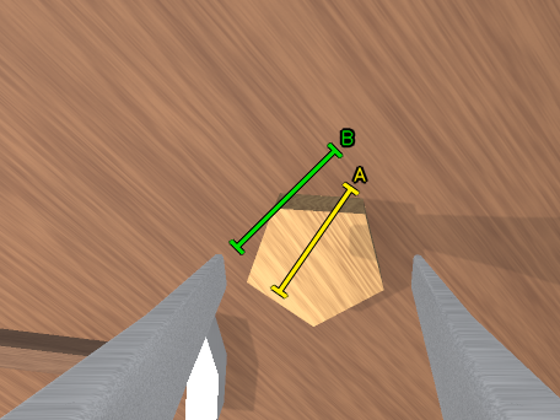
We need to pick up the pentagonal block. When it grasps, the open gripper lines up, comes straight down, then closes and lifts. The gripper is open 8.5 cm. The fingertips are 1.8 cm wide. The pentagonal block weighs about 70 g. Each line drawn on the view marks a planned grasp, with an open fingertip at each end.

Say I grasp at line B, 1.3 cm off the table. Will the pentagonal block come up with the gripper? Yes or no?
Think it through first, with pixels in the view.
Open fingertips: [236, 247] and [335, 150]
Way in: clear.
The fingers overlap it by 1.3 cm from their tips.
They only catch its edge, so the first finger pushes it aside.
Answer: No
